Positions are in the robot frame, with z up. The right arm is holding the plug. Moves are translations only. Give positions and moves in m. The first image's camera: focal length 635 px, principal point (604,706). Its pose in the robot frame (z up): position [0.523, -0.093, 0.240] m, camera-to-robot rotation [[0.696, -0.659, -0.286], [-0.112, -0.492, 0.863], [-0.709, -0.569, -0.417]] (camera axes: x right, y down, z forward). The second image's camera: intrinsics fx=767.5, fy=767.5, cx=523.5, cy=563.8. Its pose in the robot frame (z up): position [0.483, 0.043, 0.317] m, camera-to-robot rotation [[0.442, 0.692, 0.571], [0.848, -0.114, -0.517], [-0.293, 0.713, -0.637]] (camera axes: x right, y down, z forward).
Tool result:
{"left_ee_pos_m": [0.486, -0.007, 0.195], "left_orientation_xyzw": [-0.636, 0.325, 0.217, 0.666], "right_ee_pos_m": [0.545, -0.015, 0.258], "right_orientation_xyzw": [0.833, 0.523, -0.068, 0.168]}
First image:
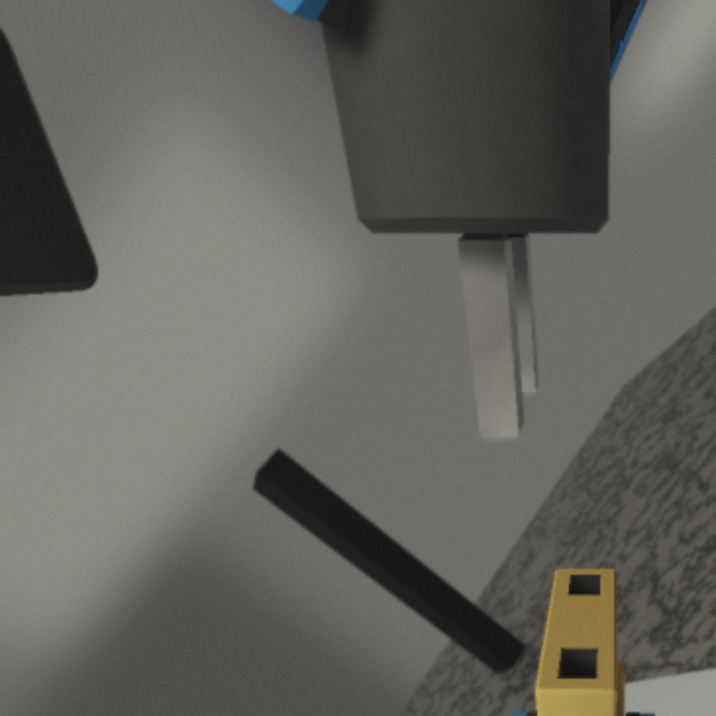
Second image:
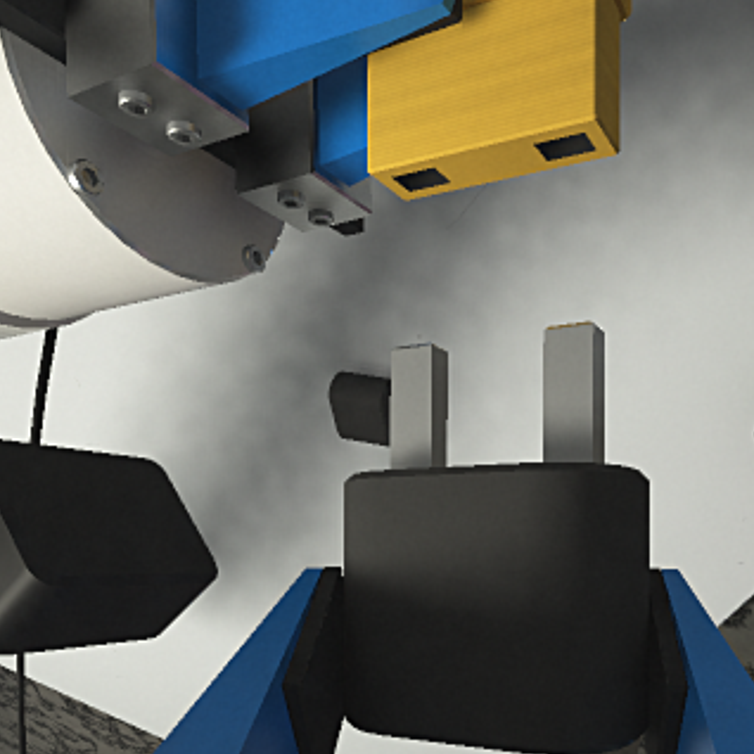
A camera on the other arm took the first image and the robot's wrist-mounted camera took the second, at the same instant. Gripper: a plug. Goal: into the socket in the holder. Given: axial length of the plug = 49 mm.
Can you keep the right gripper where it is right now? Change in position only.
[0.000, 0.000, 0.000]
